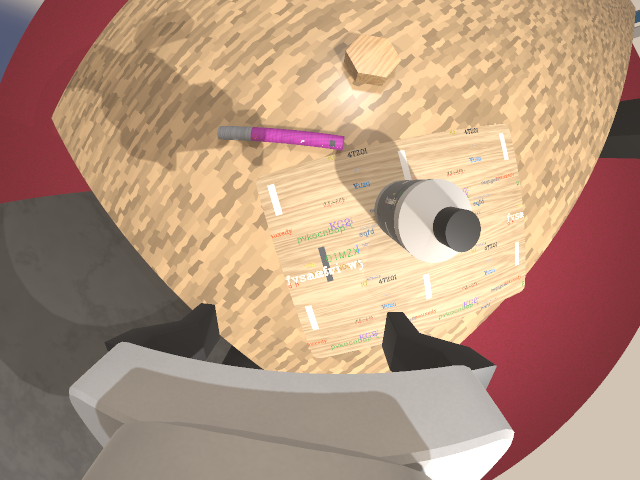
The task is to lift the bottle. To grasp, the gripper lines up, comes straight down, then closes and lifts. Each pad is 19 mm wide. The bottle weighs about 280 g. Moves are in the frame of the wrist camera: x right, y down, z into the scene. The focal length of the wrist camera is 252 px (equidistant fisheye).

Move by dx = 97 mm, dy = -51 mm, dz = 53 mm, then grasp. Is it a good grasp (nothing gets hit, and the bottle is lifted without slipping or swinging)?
Yes.

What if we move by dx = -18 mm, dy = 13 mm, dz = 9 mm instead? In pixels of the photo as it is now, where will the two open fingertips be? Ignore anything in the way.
(196, 335) and (344, 348)

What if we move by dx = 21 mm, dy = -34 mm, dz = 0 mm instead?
(255, 253) and (428, 258)
